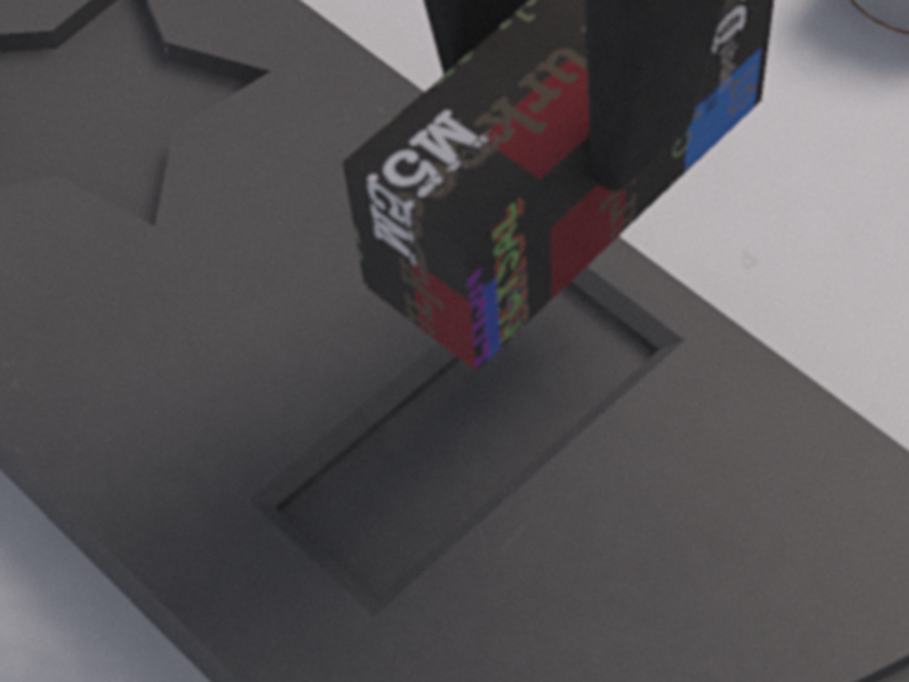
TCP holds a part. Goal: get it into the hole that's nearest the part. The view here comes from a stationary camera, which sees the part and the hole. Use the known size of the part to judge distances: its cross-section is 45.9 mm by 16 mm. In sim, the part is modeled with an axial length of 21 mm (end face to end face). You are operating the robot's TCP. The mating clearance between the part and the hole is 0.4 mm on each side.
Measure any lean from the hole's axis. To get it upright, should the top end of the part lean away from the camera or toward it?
away
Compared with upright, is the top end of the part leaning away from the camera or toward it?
toward
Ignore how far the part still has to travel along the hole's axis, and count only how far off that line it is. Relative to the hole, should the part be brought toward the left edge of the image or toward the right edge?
It should be brought toward the left edge.
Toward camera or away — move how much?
11.4 mm toward the camera.
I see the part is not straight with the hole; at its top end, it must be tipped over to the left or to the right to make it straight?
It must be tipped to the right.
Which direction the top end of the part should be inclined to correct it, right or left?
It should be inclined to the right.
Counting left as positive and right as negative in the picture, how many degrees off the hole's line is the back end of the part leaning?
2°
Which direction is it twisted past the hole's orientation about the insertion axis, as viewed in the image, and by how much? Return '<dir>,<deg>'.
counterclockwise,2
